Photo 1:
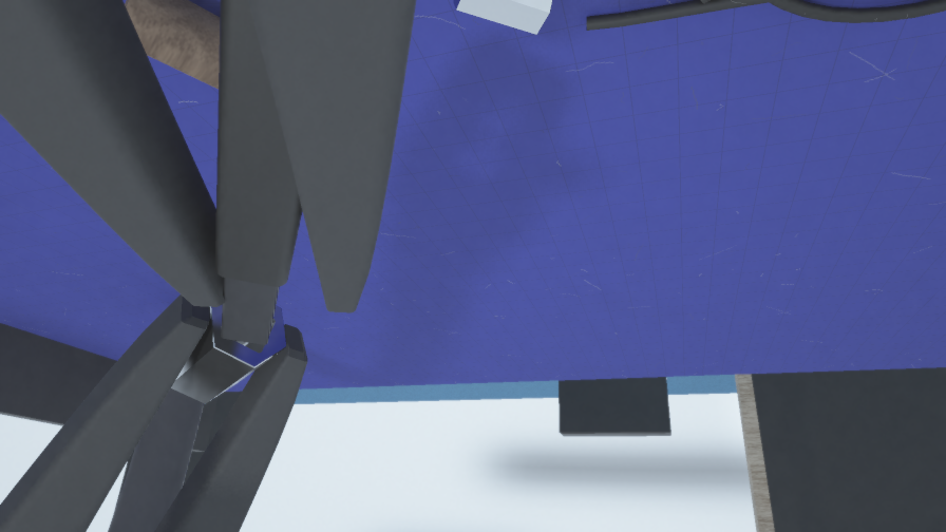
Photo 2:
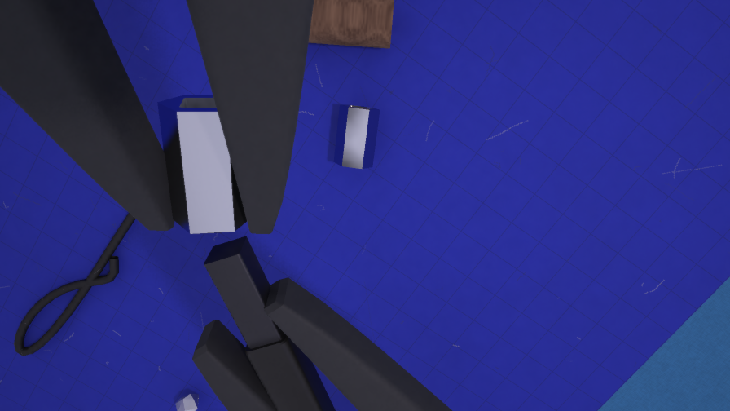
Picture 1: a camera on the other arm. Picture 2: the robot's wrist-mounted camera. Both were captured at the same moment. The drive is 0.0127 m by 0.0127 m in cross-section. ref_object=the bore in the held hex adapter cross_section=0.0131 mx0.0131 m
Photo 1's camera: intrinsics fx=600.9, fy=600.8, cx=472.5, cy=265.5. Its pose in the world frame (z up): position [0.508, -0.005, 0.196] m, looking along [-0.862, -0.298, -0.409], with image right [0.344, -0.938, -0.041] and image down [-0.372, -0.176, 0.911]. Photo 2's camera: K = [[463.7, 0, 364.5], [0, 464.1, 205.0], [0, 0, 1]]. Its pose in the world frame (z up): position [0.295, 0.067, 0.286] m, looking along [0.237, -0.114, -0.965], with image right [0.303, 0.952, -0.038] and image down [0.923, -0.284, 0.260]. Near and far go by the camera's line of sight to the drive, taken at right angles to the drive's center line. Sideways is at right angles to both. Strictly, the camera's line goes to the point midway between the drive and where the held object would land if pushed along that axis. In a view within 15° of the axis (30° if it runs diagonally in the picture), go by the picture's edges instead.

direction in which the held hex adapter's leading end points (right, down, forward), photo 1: [0.66, -0.42, -0.62]
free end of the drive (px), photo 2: [225, 249]
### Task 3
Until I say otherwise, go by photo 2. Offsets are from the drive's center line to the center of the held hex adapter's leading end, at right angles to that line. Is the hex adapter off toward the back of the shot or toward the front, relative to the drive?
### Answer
Toward the back
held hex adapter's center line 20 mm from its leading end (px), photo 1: [223, 348]
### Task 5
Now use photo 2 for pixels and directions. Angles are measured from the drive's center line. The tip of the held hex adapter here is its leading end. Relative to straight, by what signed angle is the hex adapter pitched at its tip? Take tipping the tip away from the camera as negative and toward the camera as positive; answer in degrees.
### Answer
-10°
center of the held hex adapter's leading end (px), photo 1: [249, 326]
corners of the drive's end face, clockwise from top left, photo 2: [213, 246], [247, 235], [239, 253], [202, 265]
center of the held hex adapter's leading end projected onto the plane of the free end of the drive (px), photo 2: [228, 244]
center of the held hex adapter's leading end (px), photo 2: [214, 217]
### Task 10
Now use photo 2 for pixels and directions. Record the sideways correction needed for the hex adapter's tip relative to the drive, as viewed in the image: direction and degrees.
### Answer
Right, 19°
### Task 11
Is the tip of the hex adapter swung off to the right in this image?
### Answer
No.
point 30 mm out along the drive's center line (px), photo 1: [244, 362]
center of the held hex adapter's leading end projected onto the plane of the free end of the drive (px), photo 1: [251, 310]
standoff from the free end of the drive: 10.7 mm
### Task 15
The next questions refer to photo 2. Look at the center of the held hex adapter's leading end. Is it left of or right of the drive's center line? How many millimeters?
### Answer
1.5 mm right
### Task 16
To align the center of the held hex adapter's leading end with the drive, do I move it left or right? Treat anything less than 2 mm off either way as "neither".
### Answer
neither
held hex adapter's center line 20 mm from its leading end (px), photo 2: [209, 160]
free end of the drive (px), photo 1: [248, 321]
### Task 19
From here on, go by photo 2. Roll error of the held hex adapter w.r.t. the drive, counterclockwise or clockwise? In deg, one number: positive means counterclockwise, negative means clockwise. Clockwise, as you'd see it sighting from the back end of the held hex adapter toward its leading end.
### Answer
11
